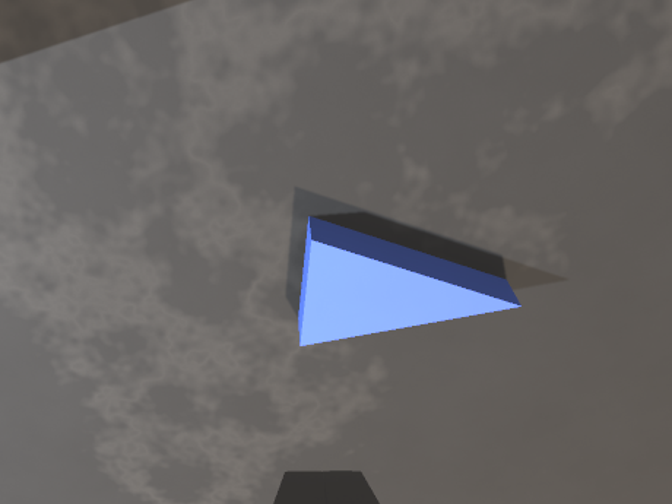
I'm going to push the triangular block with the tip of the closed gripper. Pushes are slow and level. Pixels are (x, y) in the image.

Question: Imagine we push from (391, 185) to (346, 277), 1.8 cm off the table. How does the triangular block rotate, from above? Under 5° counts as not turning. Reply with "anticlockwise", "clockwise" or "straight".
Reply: anticlockwise
